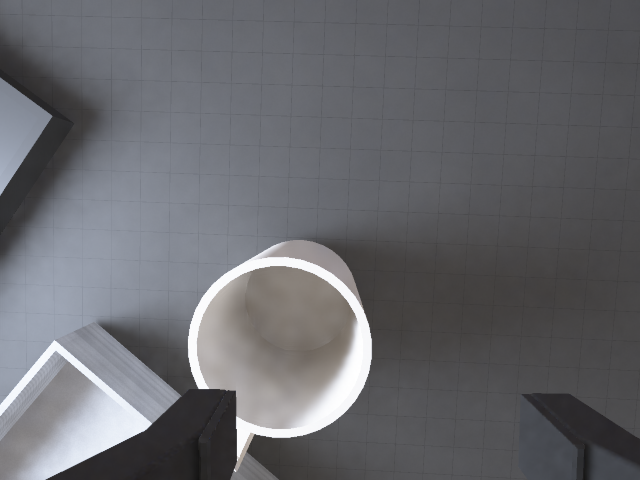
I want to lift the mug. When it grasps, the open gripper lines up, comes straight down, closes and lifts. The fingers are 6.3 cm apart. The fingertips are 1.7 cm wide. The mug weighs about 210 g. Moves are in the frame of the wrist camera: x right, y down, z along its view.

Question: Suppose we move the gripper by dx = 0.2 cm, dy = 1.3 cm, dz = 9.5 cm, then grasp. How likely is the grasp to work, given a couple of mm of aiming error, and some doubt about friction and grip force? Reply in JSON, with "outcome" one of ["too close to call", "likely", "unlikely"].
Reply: {"outcome": "likely"}

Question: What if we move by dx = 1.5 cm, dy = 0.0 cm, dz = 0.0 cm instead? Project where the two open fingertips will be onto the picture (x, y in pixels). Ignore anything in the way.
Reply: [304, 425] and [586, 429]

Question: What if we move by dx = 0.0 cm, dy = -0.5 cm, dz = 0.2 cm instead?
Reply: [238, 401] and [515, 404]

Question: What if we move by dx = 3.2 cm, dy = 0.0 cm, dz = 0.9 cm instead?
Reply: [374, 408] and [631, 412]

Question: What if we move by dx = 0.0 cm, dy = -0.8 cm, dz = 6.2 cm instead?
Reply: [270, 330] and [437, 331]

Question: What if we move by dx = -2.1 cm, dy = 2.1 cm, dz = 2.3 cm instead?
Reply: [180, 462] and [402, 466]
